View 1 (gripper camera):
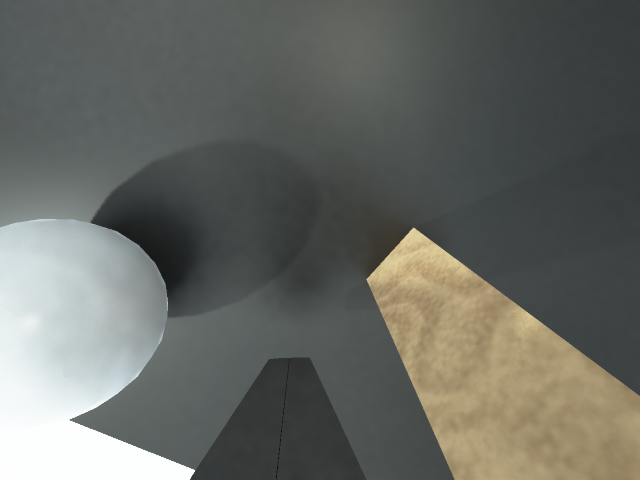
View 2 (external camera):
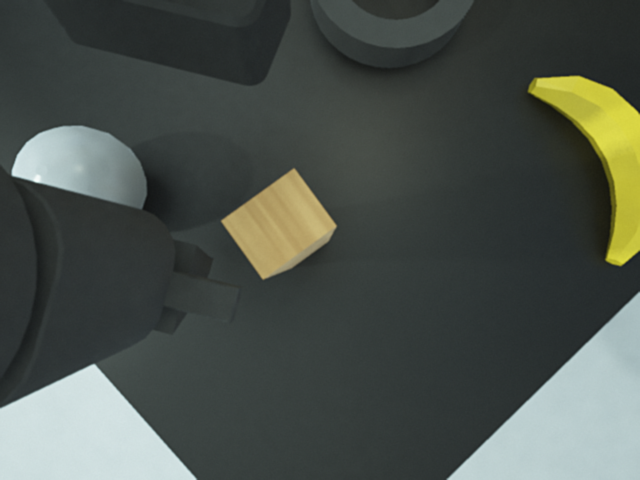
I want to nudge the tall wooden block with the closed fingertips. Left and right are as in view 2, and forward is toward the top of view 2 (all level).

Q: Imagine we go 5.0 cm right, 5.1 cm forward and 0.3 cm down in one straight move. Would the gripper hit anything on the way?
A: Yes.
